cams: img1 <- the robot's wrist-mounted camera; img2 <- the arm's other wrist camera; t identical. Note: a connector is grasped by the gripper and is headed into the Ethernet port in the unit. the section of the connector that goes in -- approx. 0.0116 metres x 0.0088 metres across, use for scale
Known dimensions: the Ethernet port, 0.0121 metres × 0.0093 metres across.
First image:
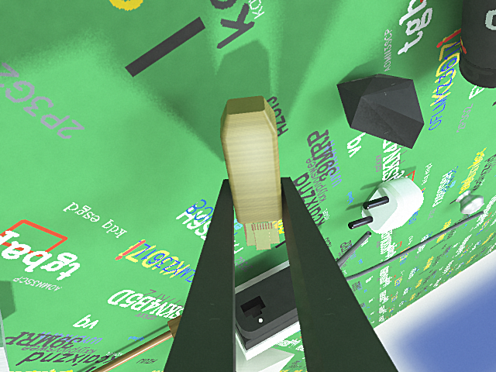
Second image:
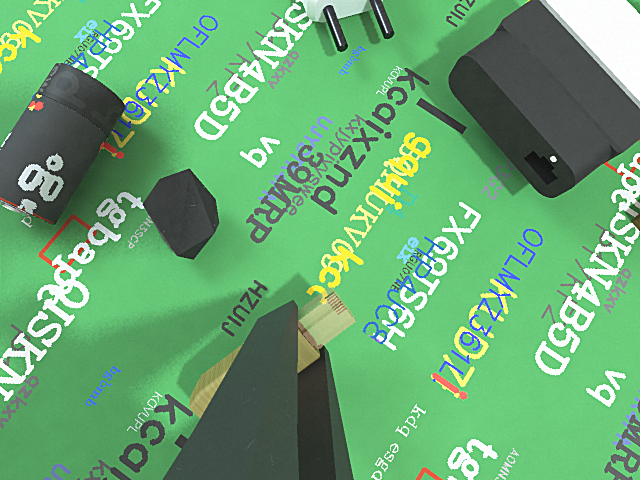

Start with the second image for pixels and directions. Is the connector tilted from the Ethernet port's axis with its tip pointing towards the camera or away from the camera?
towards
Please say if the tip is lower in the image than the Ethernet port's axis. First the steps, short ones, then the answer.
Tip at (343, 303), Ethernet port at (540, 168)
Gap along the axis ≈ 81.0 mm
Pushed straight in, it lands at (535, 155)
Its miss has a component of 13.2 px up in the image
Scale that way ≈ 3.03 px/mm
Offset = 13.2 / 3.03 = 4.4 mm
Answer: no
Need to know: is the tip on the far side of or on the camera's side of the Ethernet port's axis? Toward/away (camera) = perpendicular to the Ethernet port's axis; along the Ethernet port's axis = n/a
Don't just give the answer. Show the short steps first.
The second image: tip at (343, 303), Ethernet port at (540, 168)
The first image: tip at (262, 237), Ethernet port at (252, 306)
Let g be the gap along the axis, d the offset away from the second image's camera, and s the offset downward in the second image
s ≈ -4.4 mm
In the second image it looks 66.1 mm out along the axis: 0.83 g + 0.55 d + 0.01 s = 66.1
In the first image it looks 23.4 mm out along the axis: 0.29 g + 0.86 d - 0.42 s = 23.4
Solving: g = 81.2 mm, d = -2.3 mm
Answer: camera's side
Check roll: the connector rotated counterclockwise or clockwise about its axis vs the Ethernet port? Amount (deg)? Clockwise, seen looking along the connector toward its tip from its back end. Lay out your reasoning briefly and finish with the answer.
Across its tip, its midline runs from (332, 289) to (354, 316)
Matched to the Ethernet port, that would run from (332, 287) to (355, 318)
So it's rolled about 25° clockwise
Answer: clockwise, 25°
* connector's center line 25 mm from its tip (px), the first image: (256, 189)
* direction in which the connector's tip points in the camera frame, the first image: [0.11, 0.71, 0.70]
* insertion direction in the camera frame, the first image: [0.03, 0.57, 0.82]
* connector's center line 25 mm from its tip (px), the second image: (278, 351)
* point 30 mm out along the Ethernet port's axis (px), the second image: (474, 219)
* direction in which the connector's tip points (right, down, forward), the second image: [0.80, -0.60, -0.04]
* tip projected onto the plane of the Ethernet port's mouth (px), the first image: (262, 306)
